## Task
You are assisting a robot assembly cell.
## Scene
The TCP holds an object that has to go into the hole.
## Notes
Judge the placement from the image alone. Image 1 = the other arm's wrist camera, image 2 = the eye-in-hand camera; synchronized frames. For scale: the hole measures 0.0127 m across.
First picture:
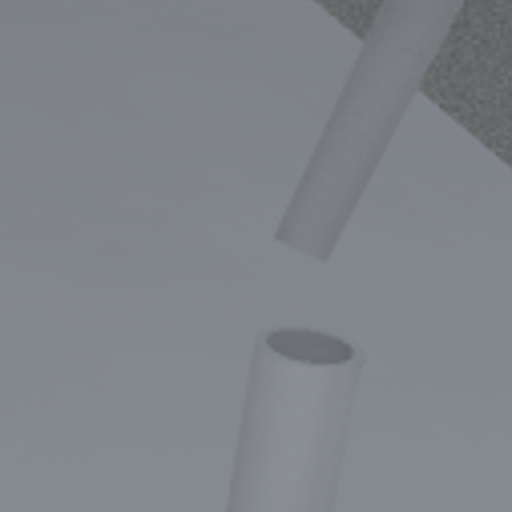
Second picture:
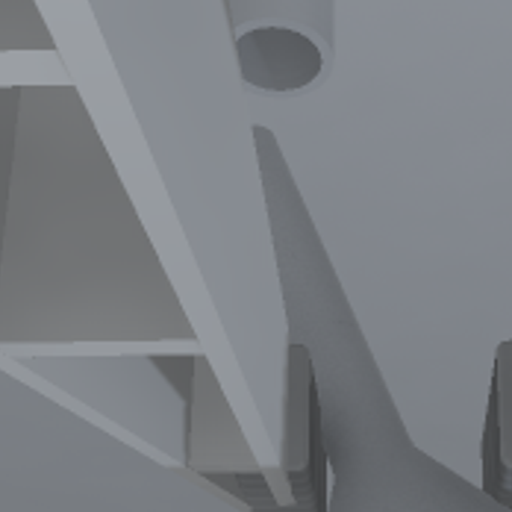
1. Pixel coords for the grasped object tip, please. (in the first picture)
[300, 248]

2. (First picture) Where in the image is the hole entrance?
[309, 346]

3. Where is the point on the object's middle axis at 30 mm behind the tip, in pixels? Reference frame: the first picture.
[395, 56]

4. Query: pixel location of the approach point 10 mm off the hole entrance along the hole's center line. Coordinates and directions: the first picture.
[321, 282]

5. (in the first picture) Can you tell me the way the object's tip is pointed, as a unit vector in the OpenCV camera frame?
[-0.43, 0.89, 0.14]

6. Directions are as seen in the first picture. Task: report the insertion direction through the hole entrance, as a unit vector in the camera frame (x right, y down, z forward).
[-0.13, 0.93, 0.34]

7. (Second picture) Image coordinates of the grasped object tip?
[245, 147]

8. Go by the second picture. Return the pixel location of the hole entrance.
[276, 60]

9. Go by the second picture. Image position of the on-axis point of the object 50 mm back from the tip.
[378, 473]

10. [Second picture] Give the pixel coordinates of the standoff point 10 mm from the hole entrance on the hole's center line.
[274, 122]

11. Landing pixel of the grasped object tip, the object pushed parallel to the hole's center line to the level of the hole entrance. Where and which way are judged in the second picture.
[248, 54]

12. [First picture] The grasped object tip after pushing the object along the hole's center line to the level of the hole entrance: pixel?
[284, 344]

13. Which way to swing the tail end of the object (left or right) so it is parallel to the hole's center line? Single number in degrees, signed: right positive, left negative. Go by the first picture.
-16

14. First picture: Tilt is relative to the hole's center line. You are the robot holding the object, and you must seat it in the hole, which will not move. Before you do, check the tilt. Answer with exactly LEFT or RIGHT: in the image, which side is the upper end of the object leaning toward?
RIGHT

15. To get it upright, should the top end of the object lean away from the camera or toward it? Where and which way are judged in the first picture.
toward

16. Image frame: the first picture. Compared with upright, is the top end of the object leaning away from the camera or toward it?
away

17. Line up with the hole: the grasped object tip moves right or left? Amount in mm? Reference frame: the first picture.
Right, 3.7 mm

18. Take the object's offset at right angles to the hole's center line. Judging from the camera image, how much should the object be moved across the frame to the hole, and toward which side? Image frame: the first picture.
3.7 mm toward the right

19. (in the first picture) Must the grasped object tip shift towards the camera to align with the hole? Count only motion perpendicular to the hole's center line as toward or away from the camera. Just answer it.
No

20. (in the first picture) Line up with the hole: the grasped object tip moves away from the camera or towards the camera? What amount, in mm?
Away, 1.1 mm
